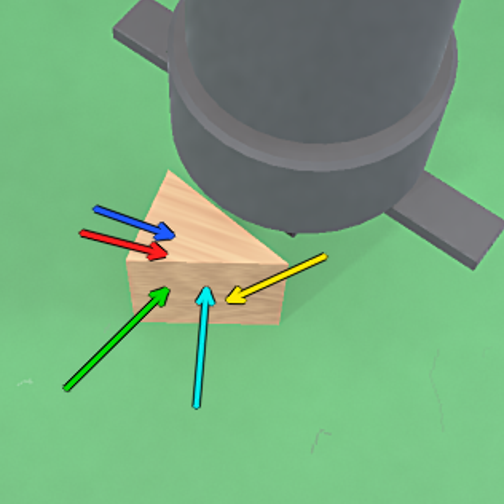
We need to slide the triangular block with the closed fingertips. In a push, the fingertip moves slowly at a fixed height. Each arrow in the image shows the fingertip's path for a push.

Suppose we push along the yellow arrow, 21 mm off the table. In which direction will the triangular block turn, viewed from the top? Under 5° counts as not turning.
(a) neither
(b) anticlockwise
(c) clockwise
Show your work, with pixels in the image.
The push goes from (324, 256) to (229, 300).
In the image, it goes mostly left.
The center of mass is at (194, 264).
The push's line passes below the center of mass.
Pushing left, below the center of mass, turns it clockwise.
Answer: c
